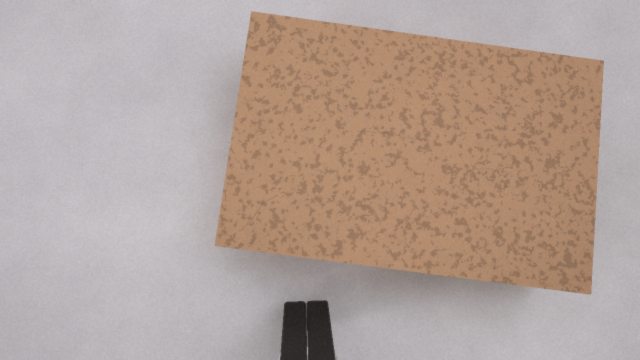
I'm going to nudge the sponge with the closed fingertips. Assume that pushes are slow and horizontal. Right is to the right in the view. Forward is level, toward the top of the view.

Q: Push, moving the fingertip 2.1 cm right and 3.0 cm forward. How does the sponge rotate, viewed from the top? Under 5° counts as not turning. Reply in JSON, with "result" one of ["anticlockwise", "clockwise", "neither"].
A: {"result": "neither"}

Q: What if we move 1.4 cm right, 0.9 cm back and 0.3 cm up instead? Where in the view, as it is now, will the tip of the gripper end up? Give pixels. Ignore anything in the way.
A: (352, 348)

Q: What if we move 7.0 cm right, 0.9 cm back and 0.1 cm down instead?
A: (531, 342)
